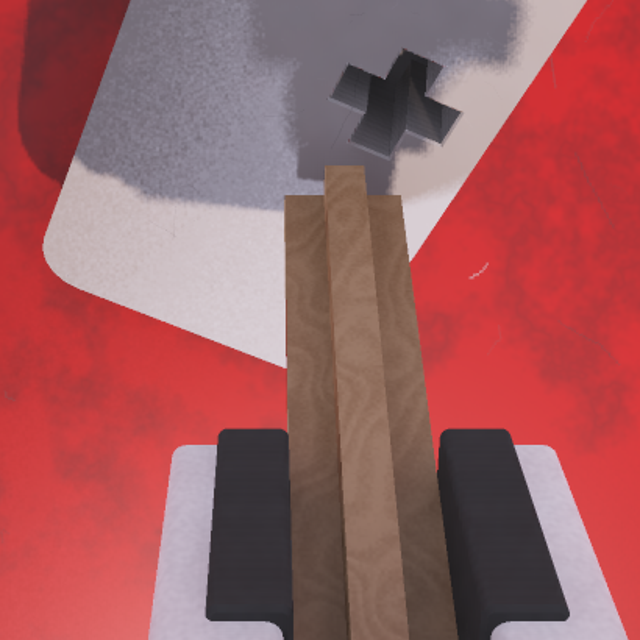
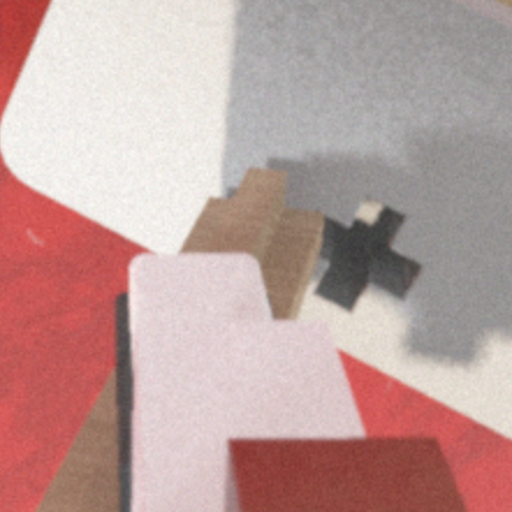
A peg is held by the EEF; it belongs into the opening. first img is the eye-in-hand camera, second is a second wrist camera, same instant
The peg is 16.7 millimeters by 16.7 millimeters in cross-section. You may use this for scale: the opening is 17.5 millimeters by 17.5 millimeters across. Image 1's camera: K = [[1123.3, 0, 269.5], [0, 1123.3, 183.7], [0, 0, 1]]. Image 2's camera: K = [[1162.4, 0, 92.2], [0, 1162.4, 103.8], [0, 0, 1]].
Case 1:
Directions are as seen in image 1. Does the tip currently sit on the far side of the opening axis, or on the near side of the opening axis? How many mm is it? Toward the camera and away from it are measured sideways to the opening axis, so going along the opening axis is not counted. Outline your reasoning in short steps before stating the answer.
Image 1: tip at [341, 208], opening at [395, 106]
Image 2: tip at [264, 221], opening at [358, 256]
Let g be the gap along the axis, d the offset away from image 1's camera, and s the offset to the right in image 1
s ≈ -5.8 mm
In image 1 it looks 15.5 mm out along the axis: 0.56 g + 0.83 d + 0.03 s = 15.5
In image 2 it looks -13.7 mm across the axis (right is positive): -1.0 d - 0.02 s = -13.7
Solving: g = 7.5 mm, d = 13.8 mm
Final answer: 13.8 mm to the far side
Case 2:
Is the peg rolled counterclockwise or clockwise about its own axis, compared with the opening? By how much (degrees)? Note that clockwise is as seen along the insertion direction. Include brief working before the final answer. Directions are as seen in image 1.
Across its tip, its midline runs from [284, 208] to [399, 208]
Matched to the opening, that would run from [288, 193] to [393, 224]
So it's rolled about 22° counterclockwise
Final answer: 22° counterclockwise
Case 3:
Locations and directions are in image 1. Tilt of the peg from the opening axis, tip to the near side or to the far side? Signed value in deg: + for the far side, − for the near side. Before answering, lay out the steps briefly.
If it were straight, the peg would be seen about 39° from end-on
It's seen about 43° from end-on
Its back end leans 43 - 39 = 4° to the far side, so its tip points to the near side
Final answer: -4
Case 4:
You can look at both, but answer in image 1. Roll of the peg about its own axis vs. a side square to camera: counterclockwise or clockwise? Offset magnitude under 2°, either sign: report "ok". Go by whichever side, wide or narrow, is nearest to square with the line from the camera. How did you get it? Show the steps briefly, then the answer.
Across its tip, its midline runs from [284, 208] to [399, 208]
Square to the camera, that would run from [284, 212] to [399, 204]
So it's rolled about 5° clockwise
Final answer: clockwise
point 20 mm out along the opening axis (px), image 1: [386, 192]
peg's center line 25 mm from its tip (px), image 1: [351, 341]
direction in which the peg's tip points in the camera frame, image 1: [0.00, -0.67, 0.75]
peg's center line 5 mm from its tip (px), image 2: [257, 237]
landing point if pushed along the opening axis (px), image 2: [270, 204]
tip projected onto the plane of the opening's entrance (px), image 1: [346, 177]
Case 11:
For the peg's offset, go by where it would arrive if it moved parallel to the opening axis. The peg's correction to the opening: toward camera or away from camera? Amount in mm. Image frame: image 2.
Away from camera, 4.4 mm.
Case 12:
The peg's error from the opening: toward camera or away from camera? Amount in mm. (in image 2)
Toward camera, 4.4 mm.
